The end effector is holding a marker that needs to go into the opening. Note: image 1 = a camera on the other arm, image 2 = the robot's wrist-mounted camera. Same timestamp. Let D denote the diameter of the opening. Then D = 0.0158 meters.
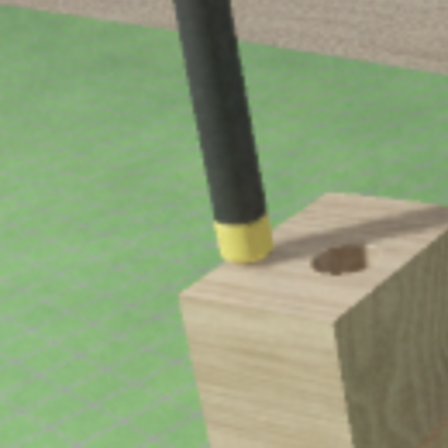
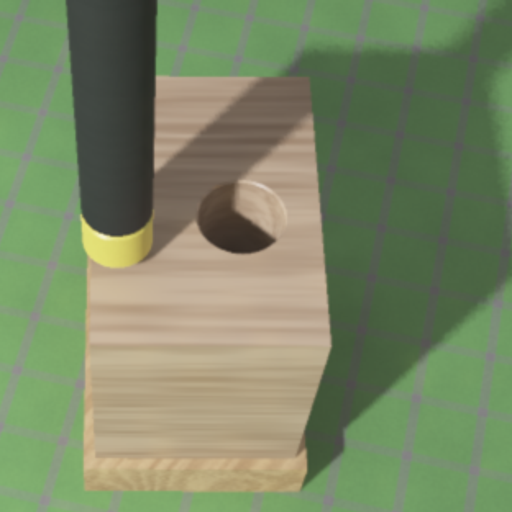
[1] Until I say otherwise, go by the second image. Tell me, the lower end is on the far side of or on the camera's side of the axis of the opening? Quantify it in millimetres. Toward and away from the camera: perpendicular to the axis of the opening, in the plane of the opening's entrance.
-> Camera's side, 8.6 mm
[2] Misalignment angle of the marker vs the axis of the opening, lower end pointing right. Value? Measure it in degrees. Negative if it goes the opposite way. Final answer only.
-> 1
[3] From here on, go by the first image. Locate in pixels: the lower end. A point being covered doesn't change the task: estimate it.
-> x=248, y=253
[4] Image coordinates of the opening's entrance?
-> x=346, y=258
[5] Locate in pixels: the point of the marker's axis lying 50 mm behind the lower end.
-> x=209, y=43
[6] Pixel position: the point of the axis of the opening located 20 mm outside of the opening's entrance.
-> x=334, y=175
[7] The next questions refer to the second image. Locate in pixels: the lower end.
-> x=117, y=242
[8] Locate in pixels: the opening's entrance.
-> x=241, y=216
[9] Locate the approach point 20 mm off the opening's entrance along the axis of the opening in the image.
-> x=253, y=139
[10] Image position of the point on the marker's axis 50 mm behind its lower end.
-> x=111, y=17
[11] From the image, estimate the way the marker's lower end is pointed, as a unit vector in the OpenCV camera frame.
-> [0.01, 0.40, 0.92]
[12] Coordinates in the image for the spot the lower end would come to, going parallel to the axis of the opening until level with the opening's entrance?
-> x=117, y=247
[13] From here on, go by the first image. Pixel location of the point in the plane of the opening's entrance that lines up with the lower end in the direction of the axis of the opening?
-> x=249, y=259
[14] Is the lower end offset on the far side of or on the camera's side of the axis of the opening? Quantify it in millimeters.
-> Far side, 8.6 mm
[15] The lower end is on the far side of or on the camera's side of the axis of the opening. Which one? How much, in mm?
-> Far side, 8.6 mm
